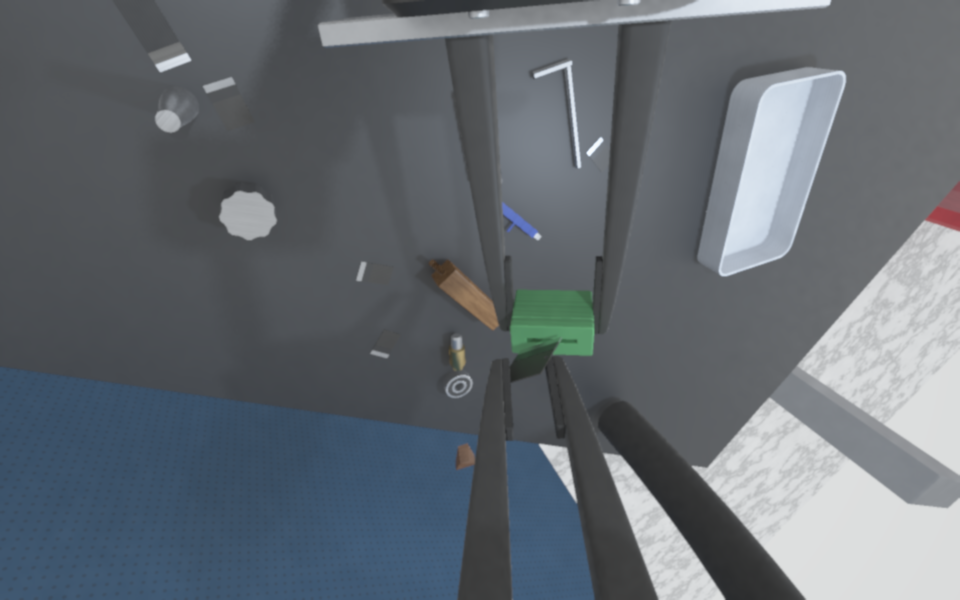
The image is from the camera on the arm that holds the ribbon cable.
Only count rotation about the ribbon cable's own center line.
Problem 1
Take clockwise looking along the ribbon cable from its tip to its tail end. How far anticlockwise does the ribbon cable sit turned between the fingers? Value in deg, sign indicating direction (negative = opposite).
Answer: -25

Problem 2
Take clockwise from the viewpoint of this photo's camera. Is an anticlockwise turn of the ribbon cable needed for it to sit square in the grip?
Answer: No

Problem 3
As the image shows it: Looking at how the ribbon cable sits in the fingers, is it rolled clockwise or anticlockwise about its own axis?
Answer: Anticlockwise

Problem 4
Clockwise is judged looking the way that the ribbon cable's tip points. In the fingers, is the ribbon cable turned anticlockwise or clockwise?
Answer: Anticlockwise
